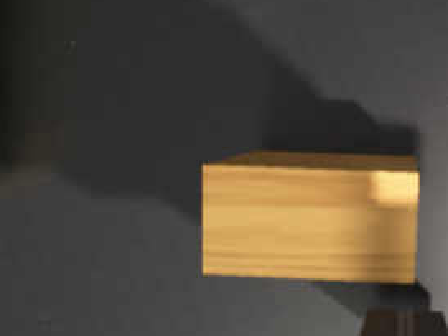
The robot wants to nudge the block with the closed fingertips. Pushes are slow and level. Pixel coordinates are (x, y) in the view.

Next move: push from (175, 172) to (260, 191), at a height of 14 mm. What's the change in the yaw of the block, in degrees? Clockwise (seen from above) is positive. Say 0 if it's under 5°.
0
